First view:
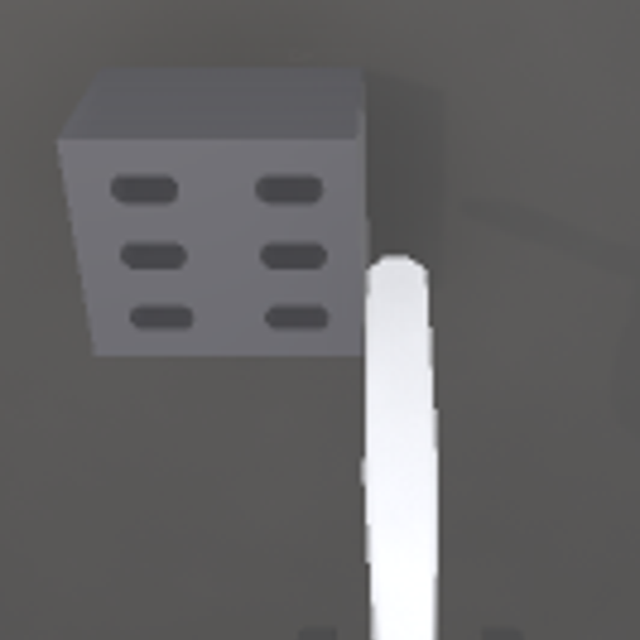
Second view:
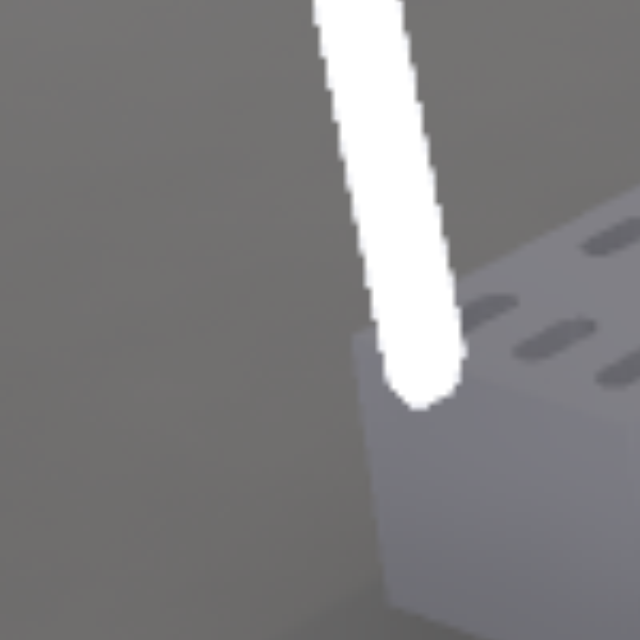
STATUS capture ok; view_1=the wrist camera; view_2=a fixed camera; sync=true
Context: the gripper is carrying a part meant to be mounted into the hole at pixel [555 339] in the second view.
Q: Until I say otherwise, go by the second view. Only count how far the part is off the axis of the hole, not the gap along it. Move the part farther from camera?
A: Yes

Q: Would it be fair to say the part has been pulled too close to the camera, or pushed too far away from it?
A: pulled

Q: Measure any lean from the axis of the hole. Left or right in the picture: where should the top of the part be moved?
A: Right

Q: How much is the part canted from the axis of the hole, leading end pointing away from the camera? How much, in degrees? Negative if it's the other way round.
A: -2

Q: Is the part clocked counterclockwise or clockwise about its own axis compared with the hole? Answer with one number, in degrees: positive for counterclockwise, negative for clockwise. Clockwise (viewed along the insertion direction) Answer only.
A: 0
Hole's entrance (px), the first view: (293, 256)
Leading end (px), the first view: (396, 263)
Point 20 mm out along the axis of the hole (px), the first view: (284, 310)
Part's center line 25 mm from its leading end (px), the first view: (398, 340)
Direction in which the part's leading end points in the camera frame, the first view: [-0.02, -0.62, 0.79]
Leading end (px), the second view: (432, 396)
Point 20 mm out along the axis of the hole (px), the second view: (537, 187)
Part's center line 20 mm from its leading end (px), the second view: (402, 241)
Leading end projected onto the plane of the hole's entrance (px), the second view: (432, 398)
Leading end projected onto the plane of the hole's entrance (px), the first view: (396, 263)

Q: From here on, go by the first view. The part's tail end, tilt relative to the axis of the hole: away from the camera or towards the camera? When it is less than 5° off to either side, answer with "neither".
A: neither

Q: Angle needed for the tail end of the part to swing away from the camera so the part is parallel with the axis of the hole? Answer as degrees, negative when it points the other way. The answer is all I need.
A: -3
